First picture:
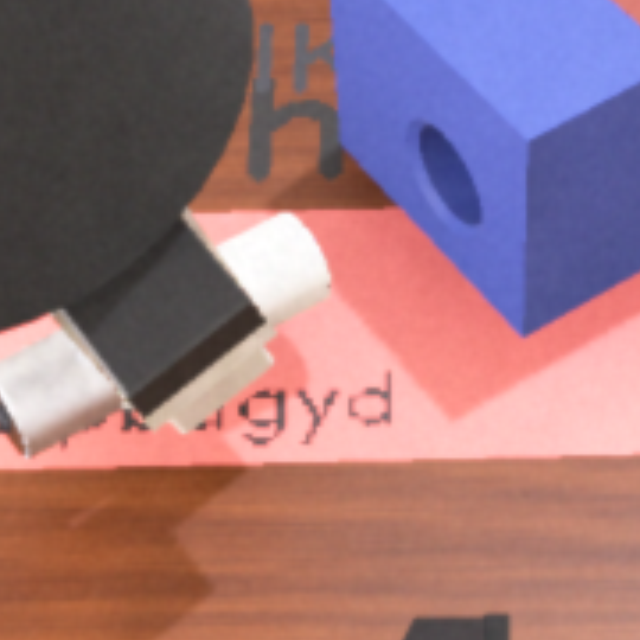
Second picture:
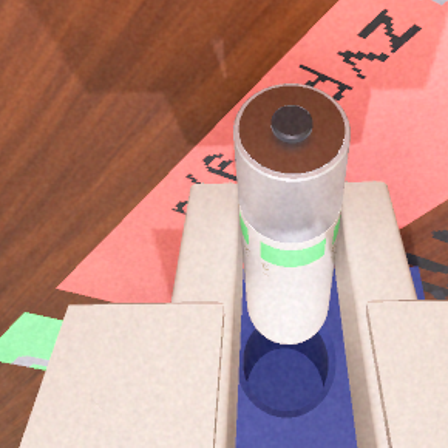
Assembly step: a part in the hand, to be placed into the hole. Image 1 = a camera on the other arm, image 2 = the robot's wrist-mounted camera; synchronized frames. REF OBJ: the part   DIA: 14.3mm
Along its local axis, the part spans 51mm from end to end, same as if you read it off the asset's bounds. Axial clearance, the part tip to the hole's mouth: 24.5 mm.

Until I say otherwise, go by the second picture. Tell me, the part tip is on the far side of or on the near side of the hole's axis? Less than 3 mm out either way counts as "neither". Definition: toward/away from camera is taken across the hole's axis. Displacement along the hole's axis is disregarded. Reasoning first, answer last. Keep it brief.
The second picture: tip at [287, 300], hole at [285, 357]
The first picture: tip at [306, 255], hole at [443, 179]
Let g be the gap along the axis, d the offset away from the second picture's camera, and s the offset to the right in the second picture
s ≈ 0.1 mm
In the second picture it looks 8.6 mm out along the axis: 0.3 g + 0.95 d = 8.6
In the first picture it looks 23.1 mm out along the axis: 0.92 g + 0.32 d + 0.21 s = 23.1
Solving: g = 24.6 mm, d = 1.3 mm
So: neither

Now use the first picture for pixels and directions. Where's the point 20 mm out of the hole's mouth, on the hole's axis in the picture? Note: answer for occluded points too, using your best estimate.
[332, 237]

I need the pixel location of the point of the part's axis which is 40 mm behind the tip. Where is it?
[66, 381]

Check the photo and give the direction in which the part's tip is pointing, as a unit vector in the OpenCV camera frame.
[0.82, -0.44, 0.38]

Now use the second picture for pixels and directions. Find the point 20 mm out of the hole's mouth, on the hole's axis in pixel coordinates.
[286, 317]

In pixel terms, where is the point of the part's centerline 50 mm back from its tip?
[291, 126]

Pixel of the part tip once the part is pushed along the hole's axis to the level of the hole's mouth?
[286, 351]

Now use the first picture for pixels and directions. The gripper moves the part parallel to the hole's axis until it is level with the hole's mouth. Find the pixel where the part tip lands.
[443, 183]

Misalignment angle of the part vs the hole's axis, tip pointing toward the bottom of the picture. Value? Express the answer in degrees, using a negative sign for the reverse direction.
0

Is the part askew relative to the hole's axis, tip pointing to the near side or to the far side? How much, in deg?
0°
